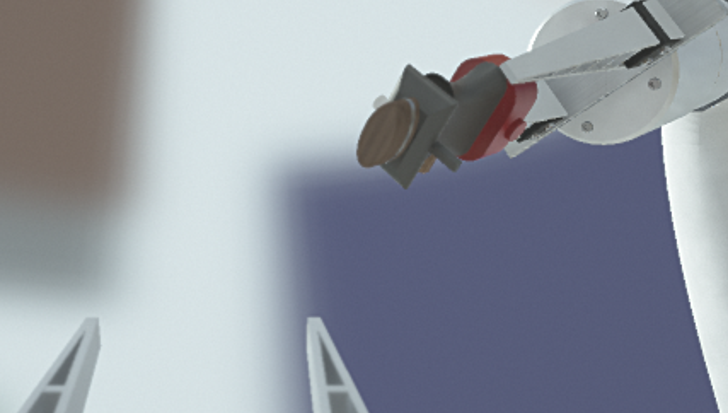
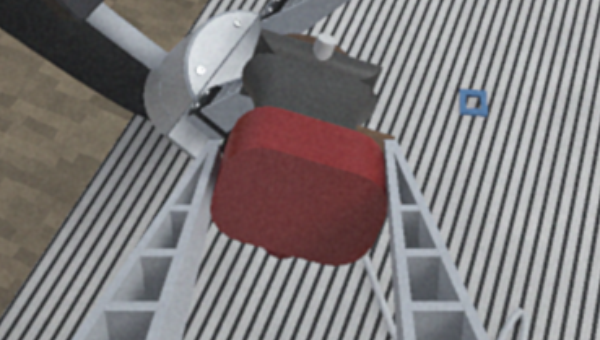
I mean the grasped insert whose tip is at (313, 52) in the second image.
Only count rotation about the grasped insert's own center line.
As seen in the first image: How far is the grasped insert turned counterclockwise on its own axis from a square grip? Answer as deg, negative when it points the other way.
20
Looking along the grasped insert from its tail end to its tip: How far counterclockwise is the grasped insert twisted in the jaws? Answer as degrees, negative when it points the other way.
-20
